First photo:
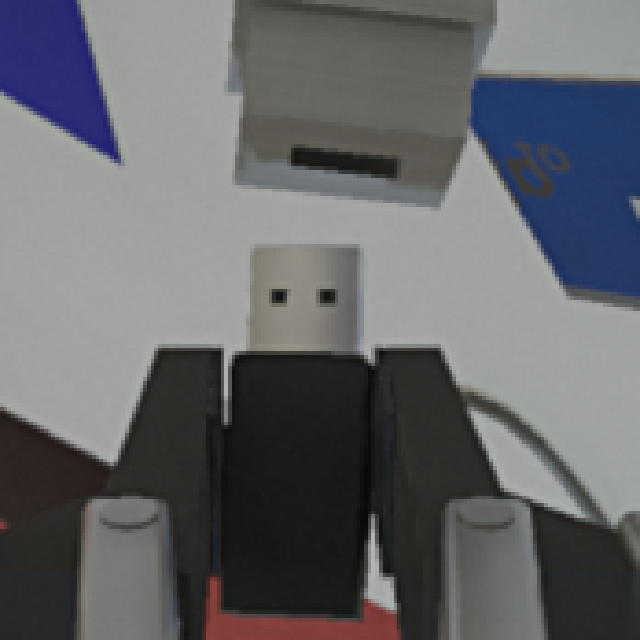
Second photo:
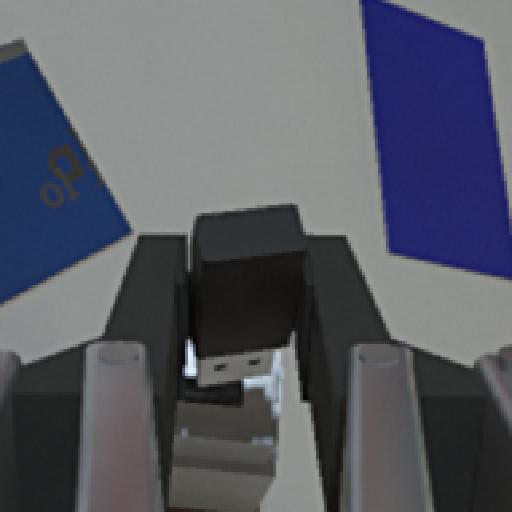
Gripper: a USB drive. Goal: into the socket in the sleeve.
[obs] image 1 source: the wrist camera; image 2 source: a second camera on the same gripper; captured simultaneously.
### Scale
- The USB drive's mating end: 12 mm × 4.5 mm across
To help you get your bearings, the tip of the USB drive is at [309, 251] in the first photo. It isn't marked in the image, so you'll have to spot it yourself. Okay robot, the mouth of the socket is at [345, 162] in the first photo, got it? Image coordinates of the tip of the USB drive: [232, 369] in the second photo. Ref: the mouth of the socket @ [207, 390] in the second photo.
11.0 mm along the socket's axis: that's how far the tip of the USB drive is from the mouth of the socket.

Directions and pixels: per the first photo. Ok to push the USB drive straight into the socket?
No. Swing the USB drive's back end 2 deg to the left and 8 deg toward the viewer, pivoting on its tip. Turn it 15 deg clockwise, as seen from its back end. Shift the USB drive 3 mm to the right. Then push it straight in.
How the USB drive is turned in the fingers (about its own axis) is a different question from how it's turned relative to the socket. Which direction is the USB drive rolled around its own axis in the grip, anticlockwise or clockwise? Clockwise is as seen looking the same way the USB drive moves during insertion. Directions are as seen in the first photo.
anticlockwise
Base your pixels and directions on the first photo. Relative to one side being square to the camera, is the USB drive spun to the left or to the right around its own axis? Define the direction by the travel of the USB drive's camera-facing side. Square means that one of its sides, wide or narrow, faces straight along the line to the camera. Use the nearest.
left
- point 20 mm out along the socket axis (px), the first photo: [331, 330]
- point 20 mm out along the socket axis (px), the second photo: [218, 349]
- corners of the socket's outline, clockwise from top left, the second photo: [172, 372], [245, 380], [243, 408], [169, 400]
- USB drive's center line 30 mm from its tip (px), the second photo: [246, 269]
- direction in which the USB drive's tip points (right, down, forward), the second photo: [-0.06, 0.54, 0.84]
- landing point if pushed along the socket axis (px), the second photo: [226, 390]
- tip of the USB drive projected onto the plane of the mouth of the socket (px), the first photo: [317, 161]
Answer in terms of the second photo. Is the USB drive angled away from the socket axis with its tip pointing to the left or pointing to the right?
right
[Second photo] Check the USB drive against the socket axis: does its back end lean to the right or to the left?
left
